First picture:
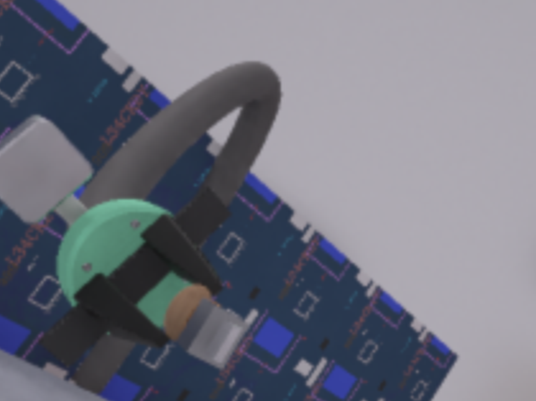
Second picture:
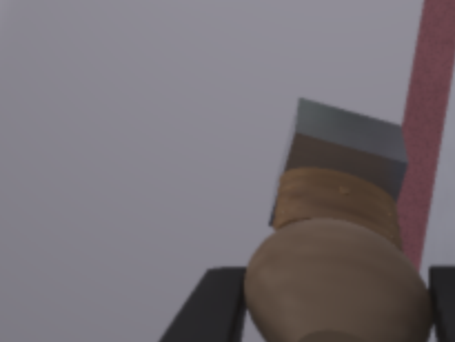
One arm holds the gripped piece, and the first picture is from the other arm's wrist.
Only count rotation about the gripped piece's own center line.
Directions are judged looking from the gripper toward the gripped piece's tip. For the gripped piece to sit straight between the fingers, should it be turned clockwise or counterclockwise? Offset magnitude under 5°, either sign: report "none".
counterclockwise
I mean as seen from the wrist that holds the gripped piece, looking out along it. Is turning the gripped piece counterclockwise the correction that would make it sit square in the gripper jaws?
yes
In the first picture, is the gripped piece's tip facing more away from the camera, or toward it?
toward
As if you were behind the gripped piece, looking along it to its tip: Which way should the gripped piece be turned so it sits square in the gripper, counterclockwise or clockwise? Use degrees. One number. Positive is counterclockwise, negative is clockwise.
16
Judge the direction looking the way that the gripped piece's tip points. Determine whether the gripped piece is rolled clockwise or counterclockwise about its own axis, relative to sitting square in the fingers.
clockwise
